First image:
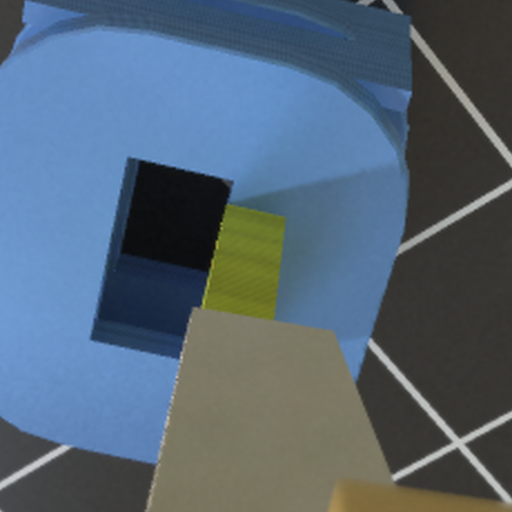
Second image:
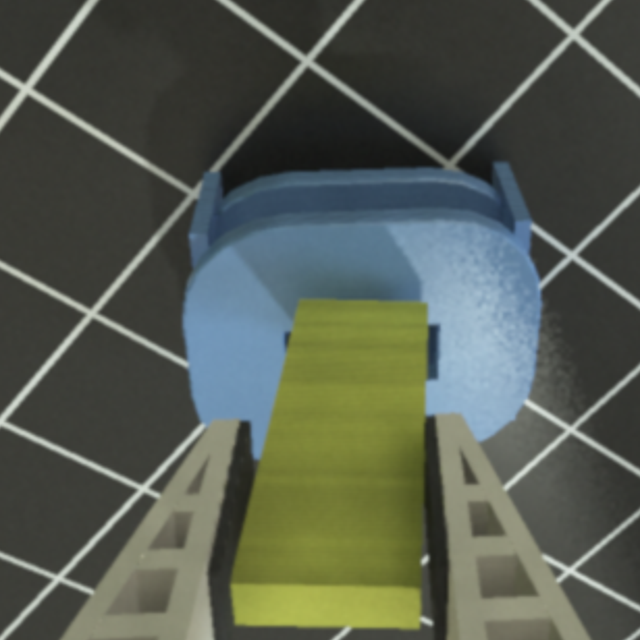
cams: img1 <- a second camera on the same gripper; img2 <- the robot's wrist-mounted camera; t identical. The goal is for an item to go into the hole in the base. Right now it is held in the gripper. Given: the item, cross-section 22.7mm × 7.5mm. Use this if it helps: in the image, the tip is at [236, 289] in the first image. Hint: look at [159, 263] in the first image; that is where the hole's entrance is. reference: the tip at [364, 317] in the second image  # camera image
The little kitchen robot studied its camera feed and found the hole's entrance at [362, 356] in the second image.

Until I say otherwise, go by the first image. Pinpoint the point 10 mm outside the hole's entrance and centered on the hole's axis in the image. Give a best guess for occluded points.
[145, 312]
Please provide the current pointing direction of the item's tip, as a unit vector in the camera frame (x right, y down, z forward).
[-0.01, -0.28, 0.96]
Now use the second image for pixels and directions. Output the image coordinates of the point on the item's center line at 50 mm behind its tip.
[332, 561]
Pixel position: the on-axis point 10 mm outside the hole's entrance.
[365, 394]
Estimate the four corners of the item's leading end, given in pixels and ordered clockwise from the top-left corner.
[299, 298], [428, 301], [427, 335], [301, 332]
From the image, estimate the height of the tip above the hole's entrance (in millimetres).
2 mm
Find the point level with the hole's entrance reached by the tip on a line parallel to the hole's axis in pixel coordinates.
[363, 312]
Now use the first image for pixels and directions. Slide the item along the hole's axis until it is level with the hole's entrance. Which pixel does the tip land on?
[237, 282]
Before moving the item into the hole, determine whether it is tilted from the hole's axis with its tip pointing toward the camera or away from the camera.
away
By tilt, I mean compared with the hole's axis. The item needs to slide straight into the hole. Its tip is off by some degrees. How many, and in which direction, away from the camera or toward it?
7.2 degrees, away from the camera.
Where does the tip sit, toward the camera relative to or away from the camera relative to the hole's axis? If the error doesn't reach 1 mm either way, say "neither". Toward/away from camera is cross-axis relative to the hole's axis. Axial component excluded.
neither
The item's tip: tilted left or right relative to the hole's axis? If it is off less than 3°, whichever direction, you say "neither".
neither
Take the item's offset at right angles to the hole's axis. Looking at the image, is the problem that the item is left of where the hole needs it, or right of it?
It's right of it.
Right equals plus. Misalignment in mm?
10 mm
